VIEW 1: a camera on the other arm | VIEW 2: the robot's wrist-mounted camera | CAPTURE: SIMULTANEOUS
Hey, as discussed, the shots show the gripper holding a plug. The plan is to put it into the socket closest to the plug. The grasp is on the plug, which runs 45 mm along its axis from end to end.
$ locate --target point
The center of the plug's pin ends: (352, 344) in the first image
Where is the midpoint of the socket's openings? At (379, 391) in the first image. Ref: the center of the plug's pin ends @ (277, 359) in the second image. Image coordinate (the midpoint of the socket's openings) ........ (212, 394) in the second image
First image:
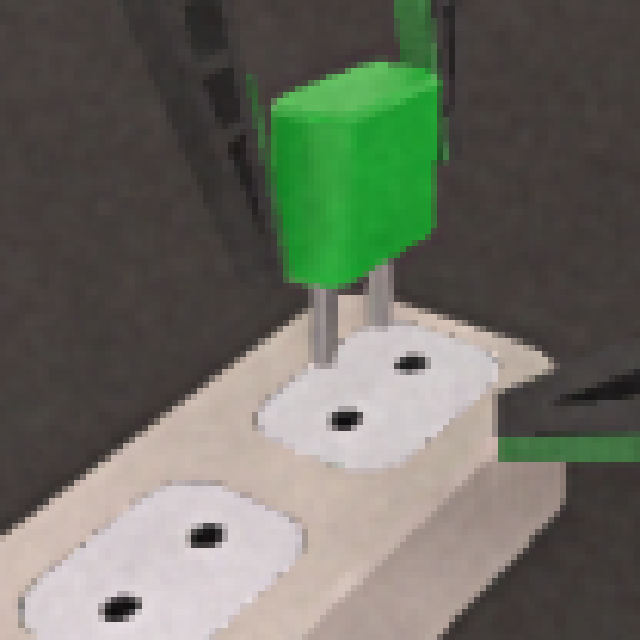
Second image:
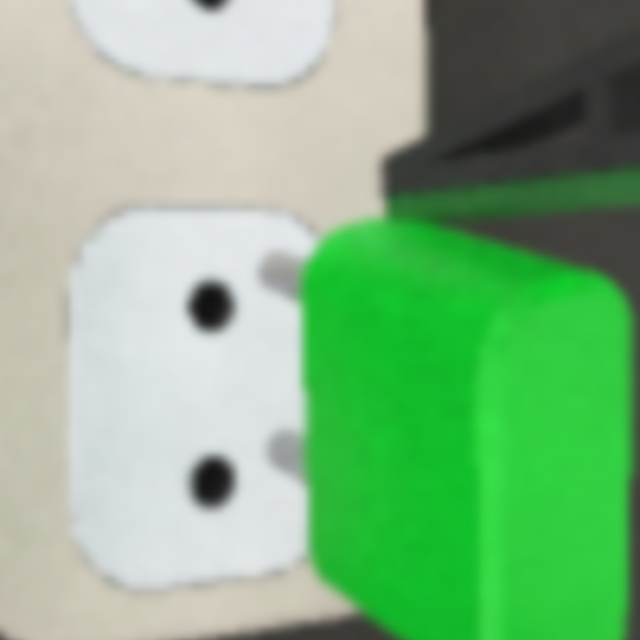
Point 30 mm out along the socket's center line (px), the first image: (359, 244)
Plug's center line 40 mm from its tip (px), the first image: (357, 116)
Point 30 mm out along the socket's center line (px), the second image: (368, 409)
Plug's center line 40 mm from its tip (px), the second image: (527, 484)
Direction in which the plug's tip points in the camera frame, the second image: [-0.56, -0.19, 0.81]
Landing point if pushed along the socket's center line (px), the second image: (220, 356)
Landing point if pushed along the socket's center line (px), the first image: (360, 401)
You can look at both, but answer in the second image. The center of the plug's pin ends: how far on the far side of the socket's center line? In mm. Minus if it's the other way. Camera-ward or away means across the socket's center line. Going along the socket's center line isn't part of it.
0.6
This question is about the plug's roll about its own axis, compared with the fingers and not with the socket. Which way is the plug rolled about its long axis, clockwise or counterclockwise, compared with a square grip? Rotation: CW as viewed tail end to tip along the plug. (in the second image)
Counterclockwise
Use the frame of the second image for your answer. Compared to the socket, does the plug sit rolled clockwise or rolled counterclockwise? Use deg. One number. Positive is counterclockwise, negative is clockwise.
10
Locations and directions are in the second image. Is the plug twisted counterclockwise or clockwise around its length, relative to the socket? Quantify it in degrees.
Counterclockwise, 10 degrees
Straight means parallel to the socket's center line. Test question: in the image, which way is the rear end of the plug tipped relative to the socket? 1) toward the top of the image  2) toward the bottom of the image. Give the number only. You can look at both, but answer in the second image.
2
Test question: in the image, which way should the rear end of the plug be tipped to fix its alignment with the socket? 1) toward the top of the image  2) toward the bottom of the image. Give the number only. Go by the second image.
1
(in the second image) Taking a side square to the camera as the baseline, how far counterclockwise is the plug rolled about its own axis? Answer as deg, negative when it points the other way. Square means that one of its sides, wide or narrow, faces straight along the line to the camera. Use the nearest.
34
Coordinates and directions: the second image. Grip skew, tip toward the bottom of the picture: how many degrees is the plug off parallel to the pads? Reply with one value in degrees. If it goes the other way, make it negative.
-13
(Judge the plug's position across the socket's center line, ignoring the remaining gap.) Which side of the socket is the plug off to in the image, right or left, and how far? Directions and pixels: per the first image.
Left, 3.5 mm
